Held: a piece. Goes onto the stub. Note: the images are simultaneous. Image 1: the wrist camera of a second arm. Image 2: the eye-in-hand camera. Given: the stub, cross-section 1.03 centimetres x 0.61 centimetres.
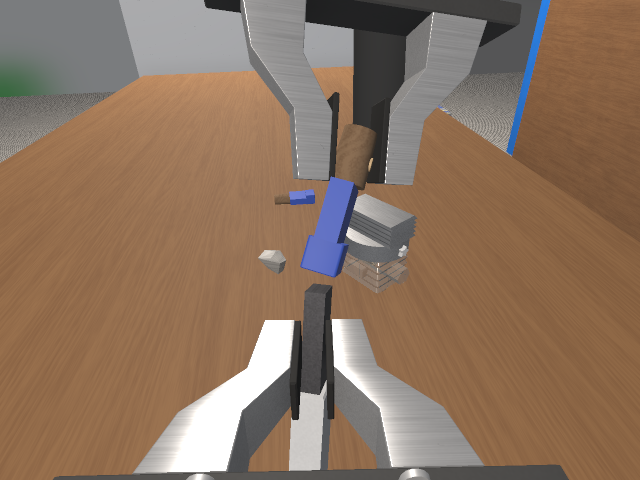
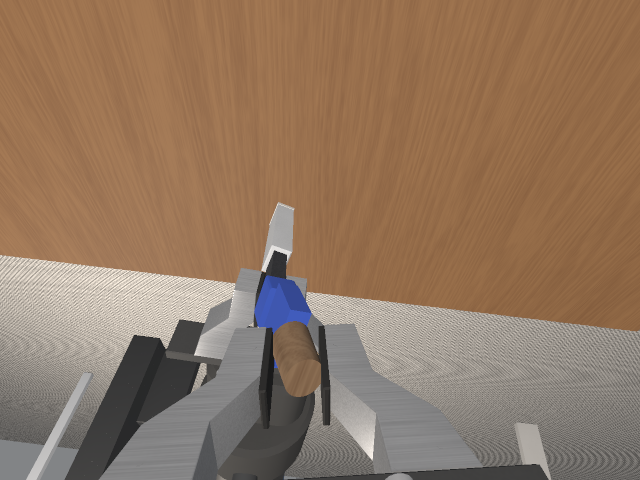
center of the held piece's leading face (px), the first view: (321, 270)
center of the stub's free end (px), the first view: (319, 288)
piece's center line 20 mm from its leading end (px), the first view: (339, 207)
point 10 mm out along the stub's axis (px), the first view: (320, 255)
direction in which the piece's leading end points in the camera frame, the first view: [-0.27, 0.96, 0.04]
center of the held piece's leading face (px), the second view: (274, 296)
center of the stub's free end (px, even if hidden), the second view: (272, 299)
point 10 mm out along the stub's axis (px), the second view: (270, 315)
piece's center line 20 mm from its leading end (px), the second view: (285, 327)
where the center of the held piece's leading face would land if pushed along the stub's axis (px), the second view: (275, 289)
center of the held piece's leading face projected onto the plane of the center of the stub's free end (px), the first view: (320, 284)
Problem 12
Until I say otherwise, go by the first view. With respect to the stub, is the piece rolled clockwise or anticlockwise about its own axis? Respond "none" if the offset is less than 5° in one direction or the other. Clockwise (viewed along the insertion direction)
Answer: none
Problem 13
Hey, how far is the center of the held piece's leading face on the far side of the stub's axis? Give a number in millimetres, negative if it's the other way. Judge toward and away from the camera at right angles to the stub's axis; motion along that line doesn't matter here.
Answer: 4.5
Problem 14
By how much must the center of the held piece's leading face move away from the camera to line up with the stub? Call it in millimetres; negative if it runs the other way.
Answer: -4.5
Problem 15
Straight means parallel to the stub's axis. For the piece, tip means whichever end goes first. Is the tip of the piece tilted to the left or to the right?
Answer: The tip is tilted to the left.
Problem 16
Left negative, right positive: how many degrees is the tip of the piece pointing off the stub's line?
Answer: -13°
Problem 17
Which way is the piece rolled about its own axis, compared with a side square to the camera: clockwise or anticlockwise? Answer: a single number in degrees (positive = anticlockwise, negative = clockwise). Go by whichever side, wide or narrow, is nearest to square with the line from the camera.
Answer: -8
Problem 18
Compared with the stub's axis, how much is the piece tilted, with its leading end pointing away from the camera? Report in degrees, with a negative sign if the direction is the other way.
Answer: -5
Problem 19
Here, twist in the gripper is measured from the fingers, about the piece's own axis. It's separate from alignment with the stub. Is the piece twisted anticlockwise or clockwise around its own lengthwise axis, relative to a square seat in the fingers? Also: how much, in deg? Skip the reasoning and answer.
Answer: clockwise, 21°
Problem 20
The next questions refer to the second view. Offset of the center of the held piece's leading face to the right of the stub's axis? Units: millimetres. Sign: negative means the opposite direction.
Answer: 0.6
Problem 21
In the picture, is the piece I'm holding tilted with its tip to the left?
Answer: Yes
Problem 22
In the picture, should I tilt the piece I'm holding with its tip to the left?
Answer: No
